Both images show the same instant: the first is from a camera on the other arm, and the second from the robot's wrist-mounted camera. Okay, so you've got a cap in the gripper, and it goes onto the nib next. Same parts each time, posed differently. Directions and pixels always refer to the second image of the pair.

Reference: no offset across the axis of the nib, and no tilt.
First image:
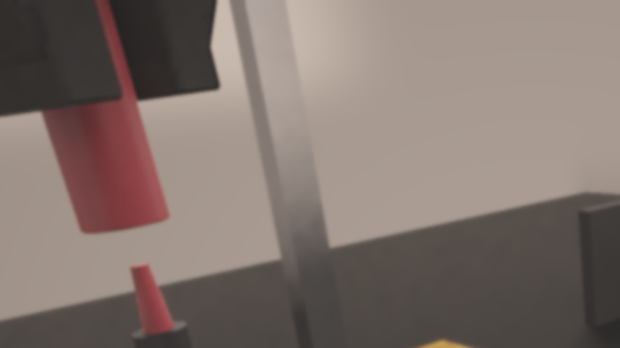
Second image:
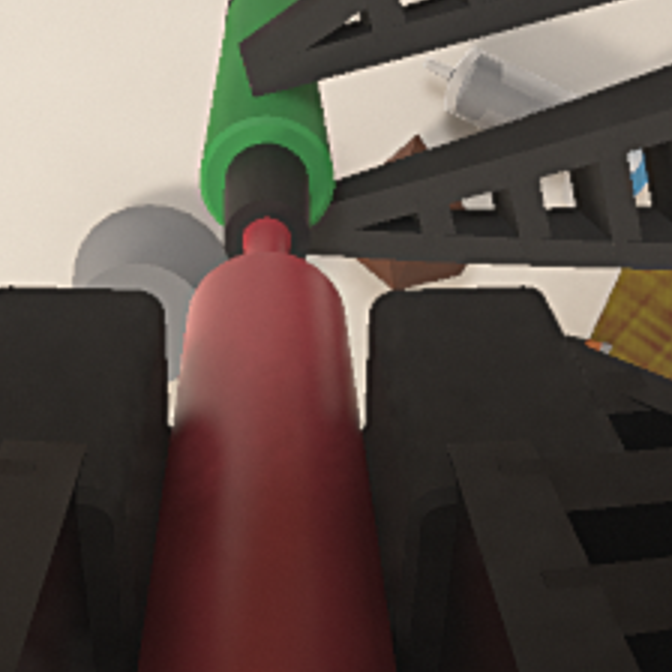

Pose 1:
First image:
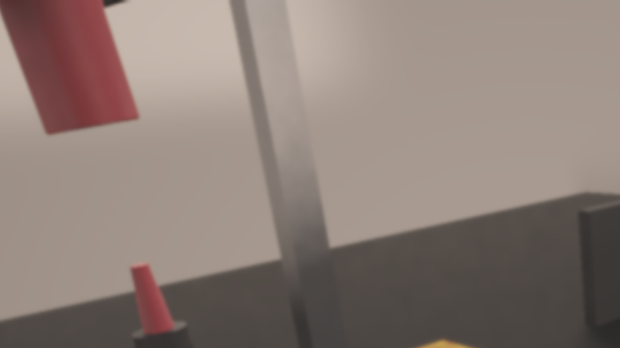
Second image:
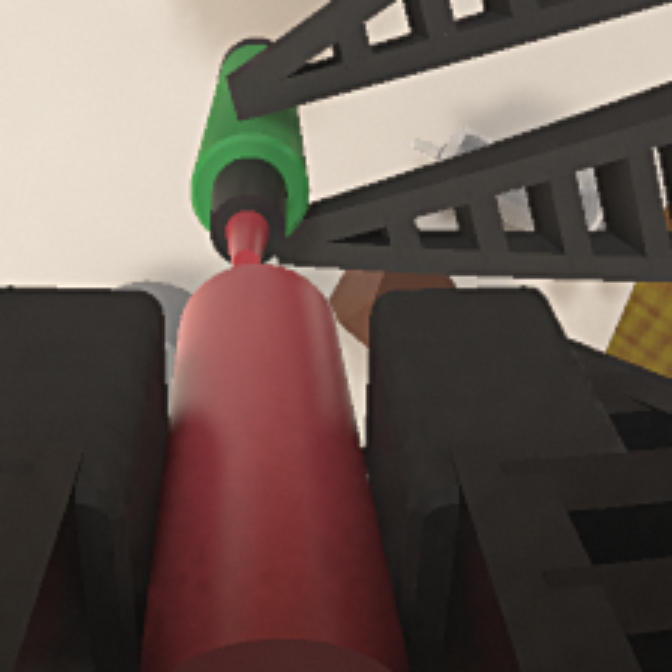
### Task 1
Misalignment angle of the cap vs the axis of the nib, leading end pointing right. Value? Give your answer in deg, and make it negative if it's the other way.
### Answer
-2
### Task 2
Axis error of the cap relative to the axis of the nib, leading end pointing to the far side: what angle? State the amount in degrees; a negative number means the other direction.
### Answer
-2

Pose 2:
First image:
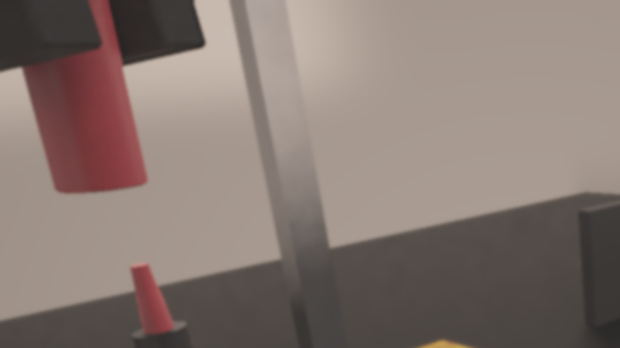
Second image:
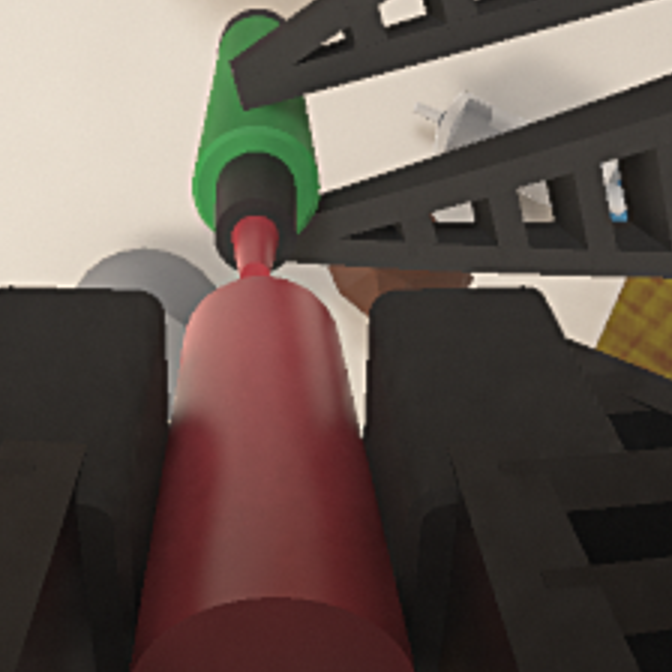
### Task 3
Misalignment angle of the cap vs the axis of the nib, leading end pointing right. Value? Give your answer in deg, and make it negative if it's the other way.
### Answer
0
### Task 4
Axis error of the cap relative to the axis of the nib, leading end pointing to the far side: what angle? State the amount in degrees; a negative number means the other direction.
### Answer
5

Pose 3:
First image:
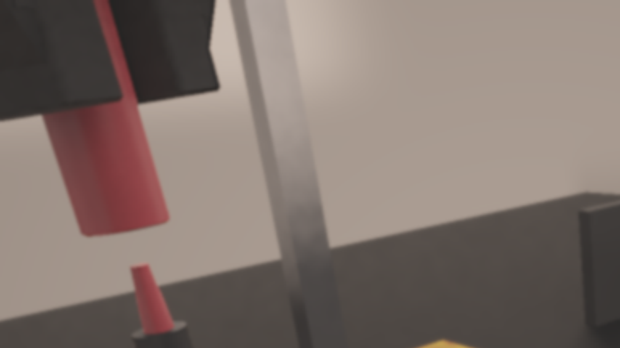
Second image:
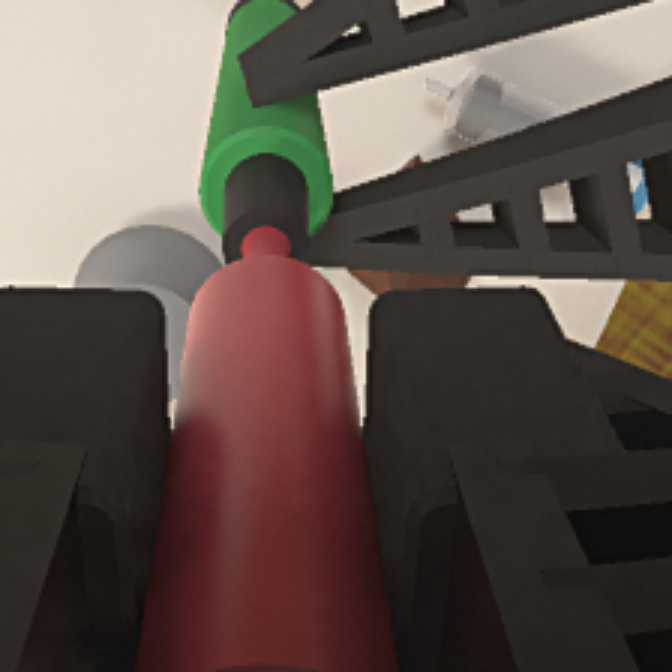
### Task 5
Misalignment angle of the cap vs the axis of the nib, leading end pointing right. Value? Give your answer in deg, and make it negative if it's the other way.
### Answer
0
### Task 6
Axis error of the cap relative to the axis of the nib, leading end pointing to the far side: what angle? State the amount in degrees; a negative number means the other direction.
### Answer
0
